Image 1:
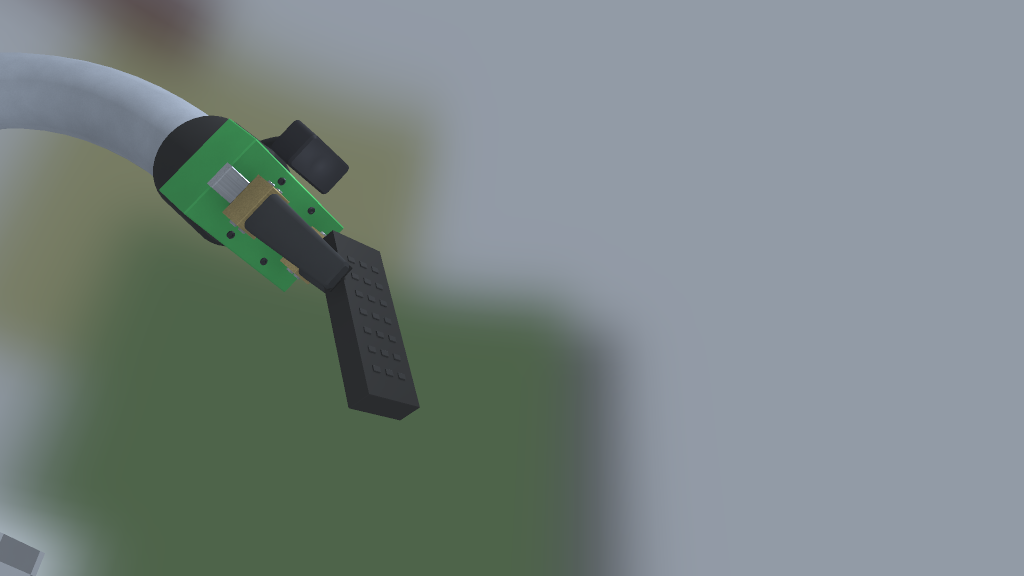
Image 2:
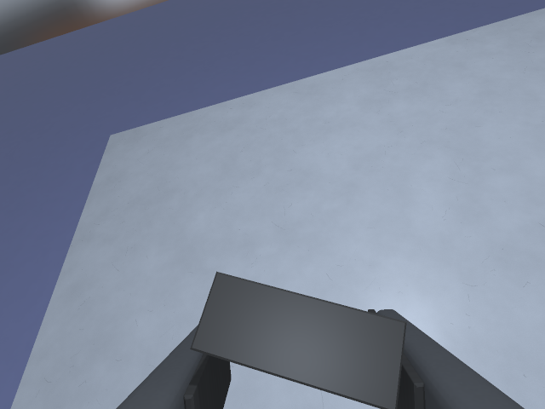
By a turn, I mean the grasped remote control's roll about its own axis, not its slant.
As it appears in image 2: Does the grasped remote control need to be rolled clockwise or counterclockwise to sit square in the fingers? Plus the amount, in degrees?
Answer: Counterclockwise, 18°
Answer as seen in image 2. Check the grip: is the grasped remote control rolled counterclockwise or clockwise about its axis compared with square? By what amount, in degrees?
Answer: Clockwise, 18°
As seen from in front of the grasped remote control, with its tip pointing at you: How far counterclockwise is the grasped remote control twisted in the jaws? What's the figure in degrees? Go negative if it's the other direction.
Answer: 18
